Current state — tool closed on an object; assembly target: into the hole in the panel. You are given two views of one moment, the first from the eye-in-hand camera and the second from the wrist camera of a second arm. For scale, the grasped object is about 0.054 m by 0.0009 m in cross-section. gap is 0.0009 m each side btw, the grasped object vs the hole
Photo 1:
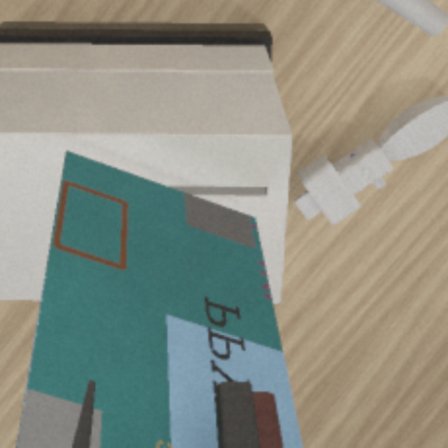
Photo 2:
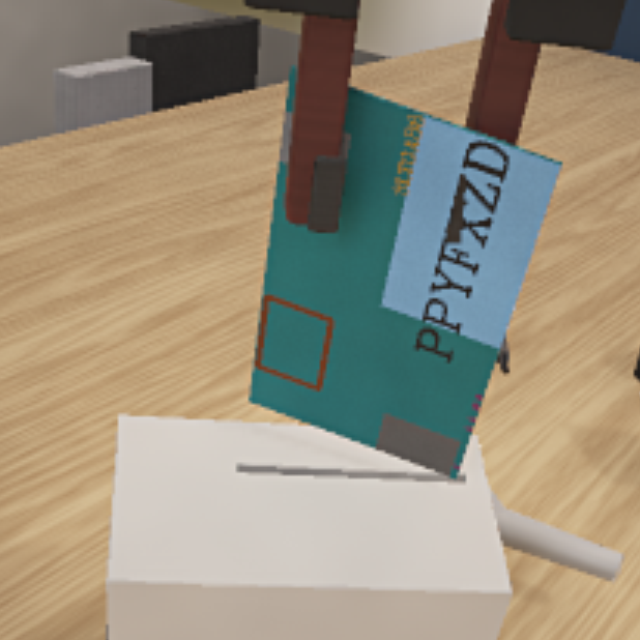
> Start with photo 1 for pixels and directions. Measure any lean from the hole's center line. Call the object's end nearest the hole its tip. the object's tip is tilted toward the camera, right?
yes
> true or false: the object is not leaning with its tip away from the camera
true
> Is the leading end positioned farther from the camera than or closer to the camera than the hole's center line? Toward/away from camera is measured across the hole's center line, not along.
Closer
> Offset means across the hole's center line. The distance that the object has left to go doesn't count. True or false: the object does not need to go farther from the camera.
False
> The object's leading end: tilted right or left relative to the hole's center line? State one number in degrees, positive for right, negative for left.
-1
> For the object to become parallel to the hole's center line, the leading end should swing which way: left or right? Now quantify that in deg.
Right, 1 degree
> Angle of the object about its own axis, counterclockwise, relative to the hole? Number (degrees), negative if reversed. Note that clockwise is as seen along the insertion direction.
-24
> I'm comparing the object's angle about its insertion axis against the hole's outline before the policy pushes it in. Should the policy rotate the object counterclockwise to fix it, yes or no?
Yes.
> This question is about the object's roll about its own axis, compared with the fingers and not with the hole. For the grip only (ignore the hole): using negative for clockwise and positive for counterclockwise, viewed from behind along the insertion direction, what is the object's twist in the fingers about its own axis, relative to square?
-24°
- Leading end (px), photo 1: (162, 185)
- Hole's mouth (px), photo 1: (164, 190)
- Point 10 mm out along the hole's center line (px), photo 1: (164, 214)
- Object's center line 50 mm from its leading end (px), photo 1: (168, 352)
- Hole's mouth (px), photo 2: (353, 473)
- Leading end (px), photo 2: (352, 439)
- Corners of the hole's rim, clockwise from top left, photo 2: (237, 463), (464, 474), (465, 482), (237, 471)
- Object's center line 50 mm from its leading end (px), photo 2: (390, 271)
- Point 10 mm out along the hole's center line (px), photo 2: (359, 442)
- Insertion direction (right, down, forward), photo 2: [-0.16, 0.66, 0.73]
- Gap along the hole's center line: 5.7 mm
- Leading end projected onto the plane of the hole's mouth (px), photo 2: (349, 457)
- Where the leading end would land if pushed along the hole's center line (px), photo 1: (162, 172)
